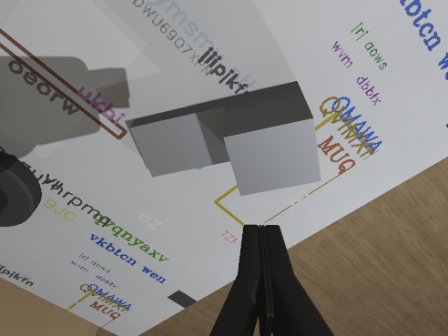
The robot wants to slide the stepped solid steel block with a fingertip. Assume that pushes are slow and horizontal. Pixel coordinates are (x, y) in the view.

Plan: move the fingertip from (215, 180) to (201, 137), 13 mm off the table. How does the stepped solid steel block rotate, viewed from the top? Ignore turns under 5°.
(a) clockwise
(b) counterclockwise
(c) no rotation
a
